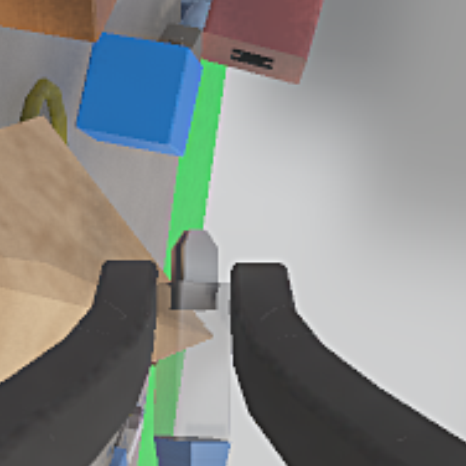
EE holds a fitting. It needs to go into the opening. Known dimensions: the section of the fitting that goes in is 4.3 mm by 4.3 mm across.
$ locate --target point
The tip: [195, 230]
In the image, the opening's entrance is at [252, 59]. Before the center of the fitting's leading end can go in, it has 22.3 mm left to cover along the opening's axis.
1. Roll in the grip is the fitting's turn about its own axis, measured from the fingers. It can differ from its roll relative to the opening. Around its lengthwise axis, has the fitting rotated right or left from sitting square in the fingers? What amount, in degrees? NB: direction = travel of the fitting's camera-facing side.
Unclear from this view: probably between 4 degrees right and 37 degrees right. A closer look or another angle would help.
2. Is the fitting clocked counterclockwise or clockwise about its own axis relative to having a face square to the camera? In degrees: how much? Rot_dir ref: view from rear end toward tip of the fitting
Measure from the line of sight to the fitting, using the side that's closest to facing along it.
Can't tell exactly from this view: probably between 40 degrees clockwise and 8 degrees clockwise. I'd look again from closer, or from another side.
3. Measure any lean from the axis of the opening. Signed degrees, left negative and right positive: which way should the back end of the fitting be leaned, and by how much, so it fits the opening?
-14°
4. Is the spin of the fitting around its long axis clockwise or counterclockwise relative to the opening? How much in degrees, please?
Unclear from this view: probably between 40 degrees clockwise and 7 degrees clockwise. I'd look again from closer, or from another side.
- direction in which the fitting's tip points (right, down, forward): [0.02, -1.00, 0.06]
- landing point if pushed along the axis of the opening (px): [244, 54]
